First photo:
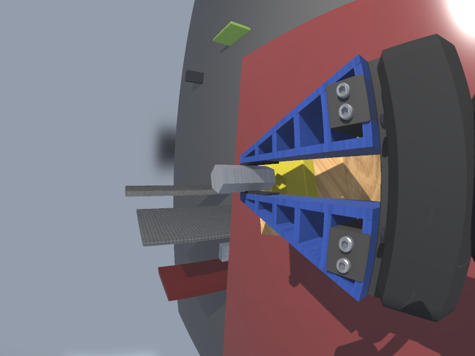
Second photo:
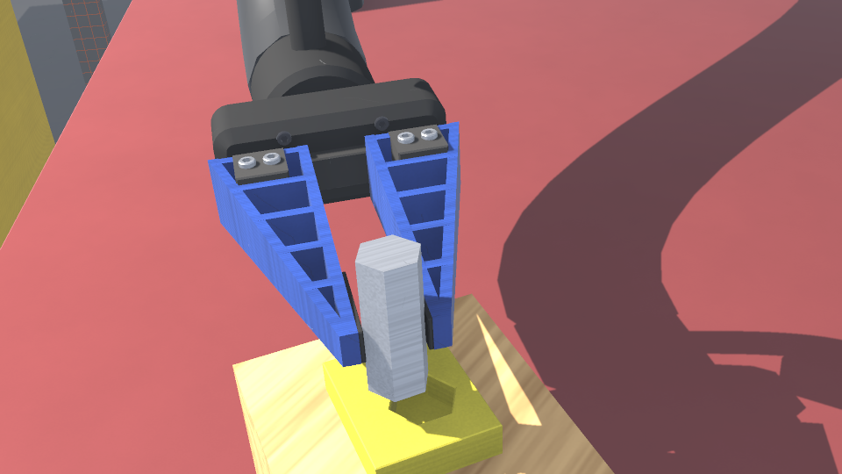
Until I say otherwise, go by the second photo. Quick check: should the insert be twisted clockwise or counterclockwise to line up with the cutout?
clockwise

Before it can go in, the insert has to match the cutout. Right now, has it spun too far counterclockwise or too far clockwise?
counterclockwise

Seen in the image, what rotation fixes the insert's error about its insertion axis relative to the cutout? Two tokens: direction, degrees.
clockwise 2

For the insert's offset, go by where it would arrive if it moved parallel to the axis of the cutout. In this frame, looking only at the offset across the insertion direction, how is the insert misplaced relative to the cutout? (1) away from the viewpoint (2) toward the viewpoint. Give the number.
2

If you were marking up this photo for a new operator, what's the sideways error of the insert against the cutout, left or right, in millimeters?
Left, 6.3 mm

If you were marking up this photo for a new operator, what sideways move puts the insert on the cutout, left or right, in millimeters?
Right, 6.3 mm

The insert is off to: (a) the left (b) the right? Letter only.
a

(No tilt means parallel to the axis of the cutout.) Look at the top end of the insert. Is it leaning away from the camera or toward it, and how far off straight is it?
Away from the camera, 3 degrees

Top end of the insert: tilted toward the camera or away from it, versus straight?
Away
